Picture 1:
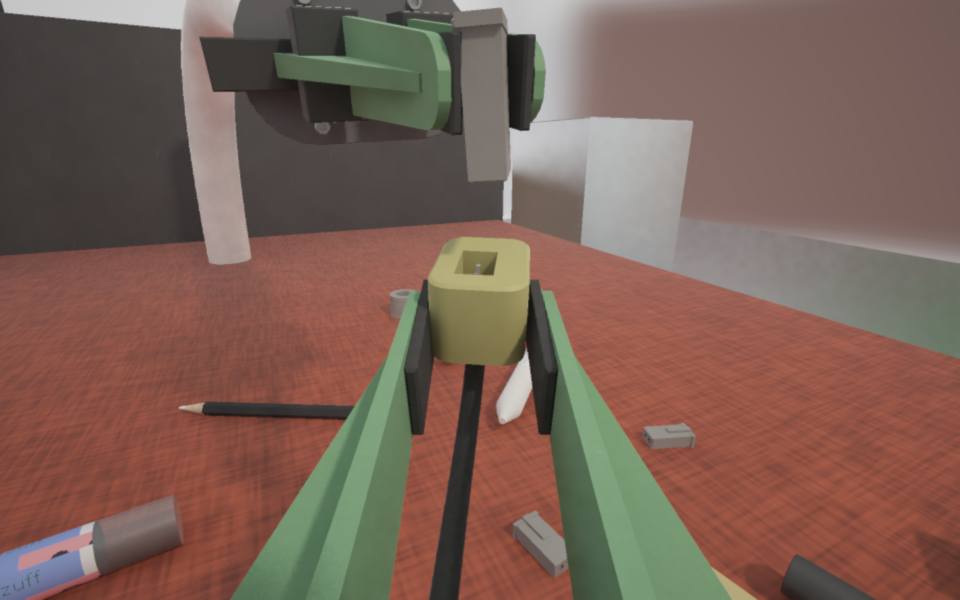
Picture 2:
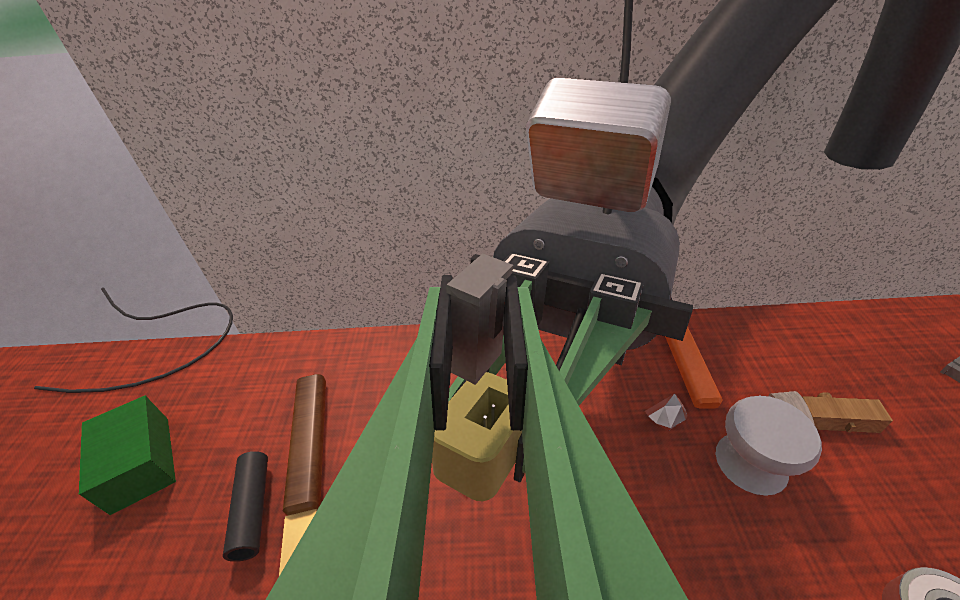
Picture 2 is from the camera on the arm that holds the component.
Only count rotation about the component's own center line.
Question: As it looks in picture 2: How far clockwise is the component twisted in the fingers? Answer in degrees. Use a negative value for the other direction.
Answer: 31.6
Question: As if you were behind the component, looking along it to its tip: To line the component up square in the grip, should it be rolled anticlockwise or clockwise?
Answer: anticlockwise
